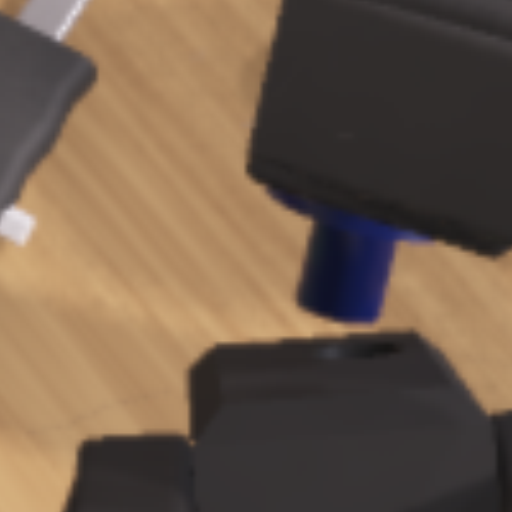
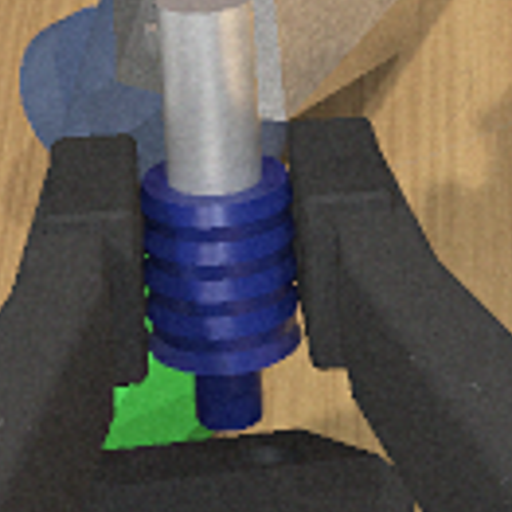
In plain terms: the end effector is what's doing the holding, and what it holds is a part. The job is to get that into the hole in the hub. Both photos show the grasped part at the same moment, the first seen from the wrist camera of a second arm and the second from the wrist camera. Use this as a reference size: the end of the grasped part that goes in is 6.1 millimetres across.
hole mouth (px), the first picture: (357, 351)
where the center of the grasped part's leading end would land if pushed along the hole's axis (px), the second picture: (230, 455)
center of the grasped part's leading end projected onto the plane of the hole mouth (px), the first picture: (339, 359)
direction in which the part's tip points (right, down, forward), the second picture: [0.06, 0.97, 0.22]
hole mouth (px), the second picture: (269, 454)
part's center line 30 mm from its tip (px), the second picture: (209, 96)
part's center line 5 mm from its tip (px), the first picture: (352, 242)
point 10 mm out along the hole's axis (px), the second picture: (267, 339)

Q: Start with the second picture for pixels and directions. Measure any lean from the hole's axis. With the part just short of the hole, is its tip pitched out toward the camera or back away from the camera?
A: Back away from the camera

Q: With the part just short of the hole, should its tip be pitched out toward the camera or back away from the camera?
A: Out toward the camera

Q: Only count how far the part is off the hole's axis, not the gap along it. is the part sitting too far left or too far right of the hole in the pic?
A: too far left

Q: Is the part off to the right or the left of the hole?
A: It's off to the left.
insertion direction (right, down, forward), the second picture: [0.02, 0.99, -0.12]
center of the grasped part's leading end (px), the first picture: (336, 309)

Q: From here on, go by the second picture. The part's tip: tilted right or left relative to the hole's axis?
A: right

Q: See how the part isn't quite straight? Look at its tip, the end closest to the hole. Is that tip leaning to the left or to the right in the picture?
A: Right
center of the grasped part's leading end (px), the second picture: (229, 415)
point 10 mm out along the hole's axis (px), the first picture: (348, 210)

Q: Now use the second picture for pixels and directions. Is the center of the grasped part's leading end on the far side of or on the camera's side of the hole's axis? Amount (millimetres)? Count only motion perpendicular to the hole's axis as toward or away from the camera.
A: 0.0 mm
